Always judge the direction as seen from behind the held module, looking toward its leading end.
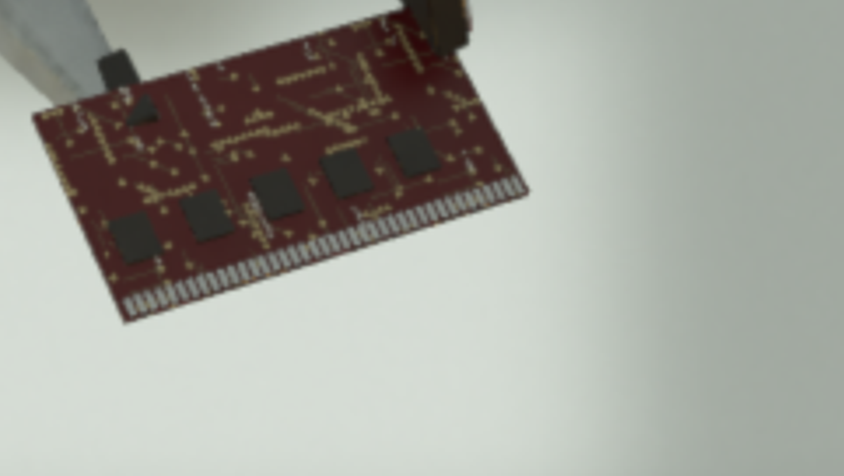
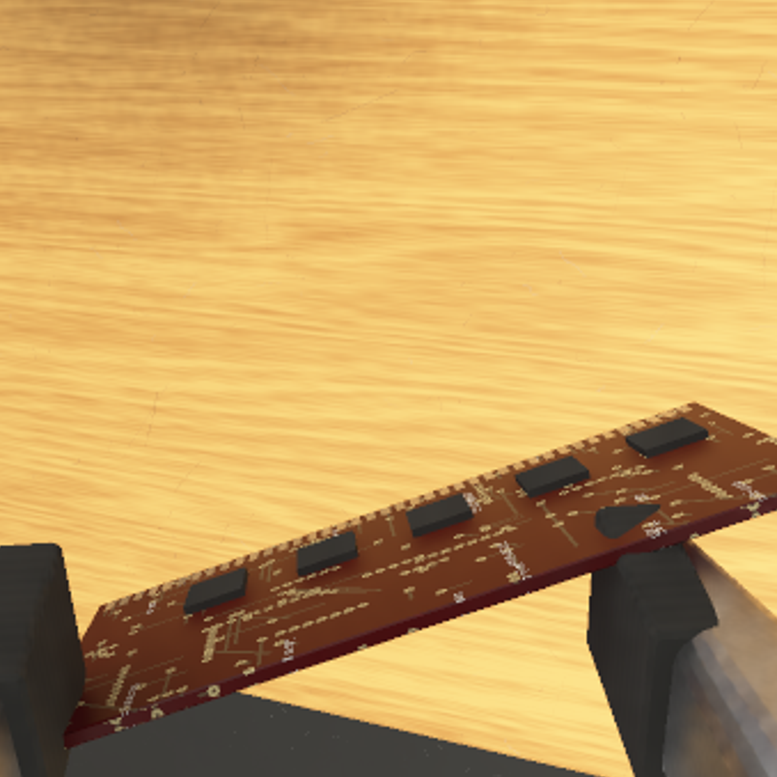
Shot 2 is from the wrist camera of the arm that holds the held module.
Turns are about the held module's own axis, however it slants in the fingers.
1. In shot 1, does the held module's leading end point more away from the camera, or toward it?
toward
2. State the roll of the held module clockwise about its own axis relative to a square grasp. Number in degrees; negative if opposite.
-16
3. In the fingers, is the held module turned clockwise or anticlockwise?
anticlockwise
